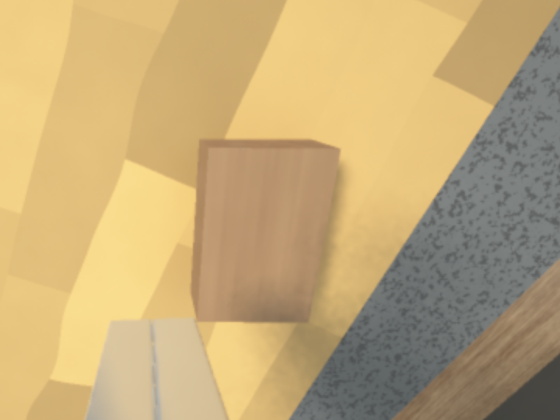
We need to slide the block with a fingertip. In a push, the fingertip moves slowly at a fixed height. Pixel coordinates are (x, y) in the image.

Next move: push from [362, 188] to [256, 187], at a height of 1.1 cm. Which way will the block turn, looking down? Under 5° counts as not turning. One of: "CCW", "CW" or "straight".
CCW
